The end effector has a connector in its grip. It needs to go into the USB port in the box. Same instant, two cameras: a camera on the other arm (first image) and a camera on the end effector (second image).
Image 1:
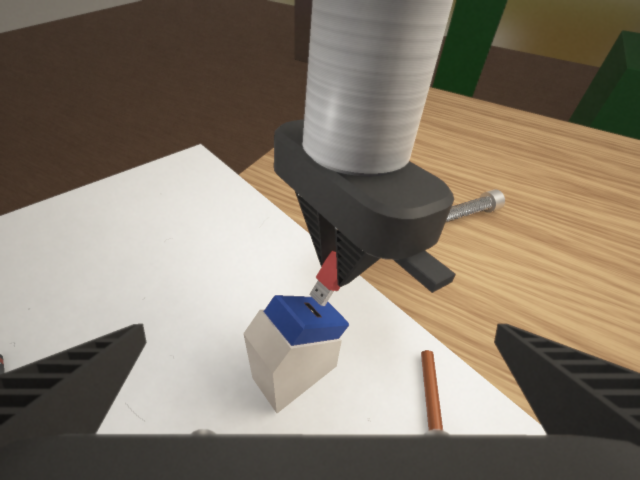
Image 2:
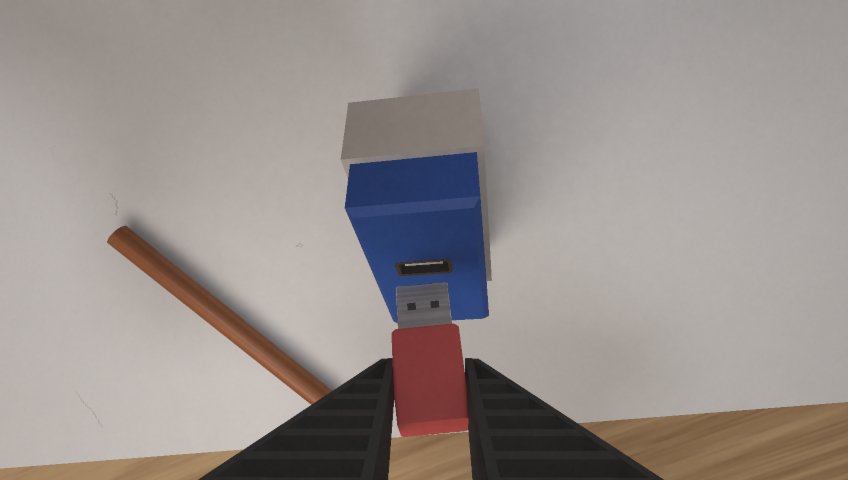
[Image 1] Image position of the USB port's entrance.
x=312, y=309
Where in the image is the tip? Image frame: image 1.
x=316, y=300
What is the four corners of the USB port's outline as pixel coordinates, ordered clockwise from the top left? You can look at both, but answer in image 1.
x=305, y=303, x=309, y=303, x=320, y=316, x=316, y=316
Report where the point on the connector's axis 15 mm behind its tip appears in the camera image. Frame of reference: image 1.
x=328, y=280
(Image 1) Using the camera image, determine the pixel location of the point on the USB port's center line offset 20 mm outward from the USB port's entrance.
x=330, y=285
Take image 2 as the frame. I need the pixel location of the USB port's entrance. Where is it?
x=424, y=267
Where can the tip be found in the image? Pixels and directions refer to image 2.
x=421, y=288
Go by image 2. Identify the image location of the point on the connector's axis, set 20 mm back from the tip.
x=428, y=369
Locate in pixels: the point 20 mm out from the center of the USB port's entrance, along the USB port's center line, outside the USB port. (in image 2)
x=423, y=342
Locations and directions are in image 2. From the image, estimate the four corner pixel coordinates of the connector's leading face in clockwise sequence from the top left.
x=395, y=286, x=447, y=281, x=447, y=291, x=397, y=295
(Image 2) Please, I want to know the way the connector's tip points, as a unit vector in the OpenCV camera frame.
[-0.08, -0.81, 0.59]
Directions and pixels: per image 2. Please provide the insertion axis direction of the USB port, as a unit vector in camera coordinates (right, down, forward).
[0.00, -0.82, 0.57]
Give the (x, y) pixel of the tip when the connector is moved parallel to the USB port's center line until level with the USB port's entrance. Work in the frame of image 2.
x=422, y=260
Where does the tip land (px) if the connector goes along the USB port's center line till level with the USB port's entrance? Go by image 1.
x=309, y=310
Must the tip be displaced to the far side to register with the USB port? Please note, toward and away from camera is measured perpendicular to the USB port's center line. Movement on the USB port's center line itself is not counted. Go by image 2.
yes
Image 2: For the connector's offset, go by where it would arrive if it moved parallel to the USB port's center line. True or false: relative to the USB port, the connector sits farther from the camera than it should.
False
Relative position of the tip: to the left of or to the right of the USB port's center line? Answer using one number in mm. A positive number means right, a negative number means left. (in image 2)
-0.5
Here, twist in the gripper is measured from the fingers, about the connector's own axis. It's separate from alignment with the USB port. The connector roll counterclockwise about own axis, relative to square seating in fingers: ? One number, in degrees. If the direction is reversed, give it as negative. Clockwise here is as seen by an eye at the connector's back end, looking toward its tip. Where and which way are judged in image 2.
2.8
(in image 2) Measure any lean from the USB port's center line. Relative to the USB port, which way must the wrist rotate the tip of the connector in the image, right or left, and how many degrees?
Right, 4.5 degrees
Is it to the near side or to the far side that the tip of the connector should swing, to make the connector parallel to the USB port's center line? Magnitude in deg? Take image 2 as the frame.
1.2 degrees to the near side
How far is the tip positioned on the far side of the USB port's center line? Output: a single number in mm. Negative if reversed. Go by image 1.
-3.3
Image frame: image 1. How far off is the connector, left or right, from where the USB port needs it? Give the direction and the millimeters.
1.6 mm left
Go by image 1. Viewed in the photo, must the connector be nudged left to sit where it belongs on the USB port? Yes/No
No
